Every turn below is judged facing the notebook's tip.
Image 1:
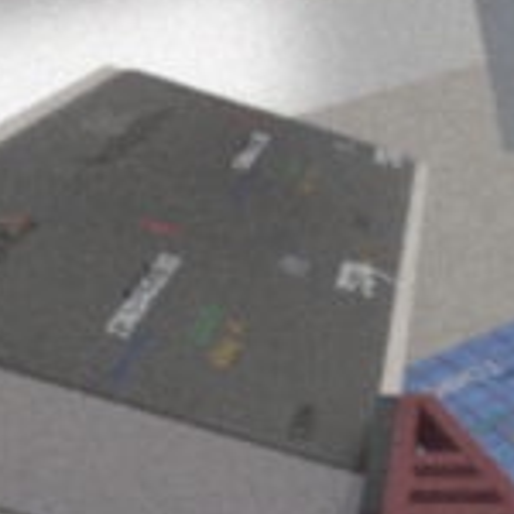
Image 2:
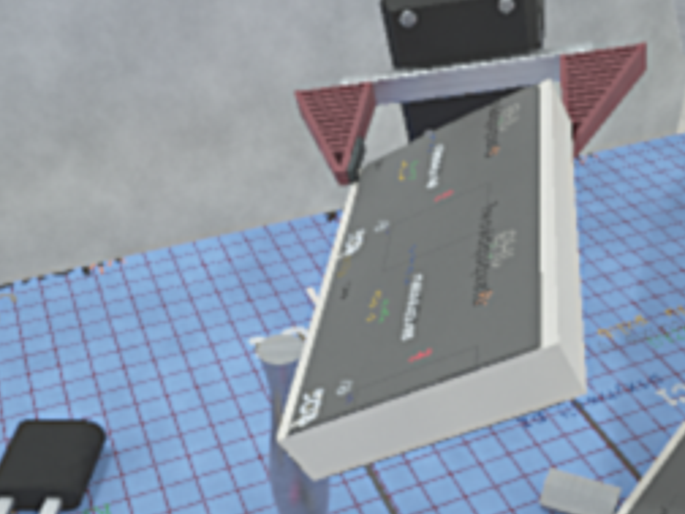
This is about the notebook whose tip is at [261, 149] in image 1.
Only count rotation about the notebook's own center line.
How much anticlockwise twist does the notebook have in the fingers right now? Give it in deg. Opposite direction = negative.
18.6
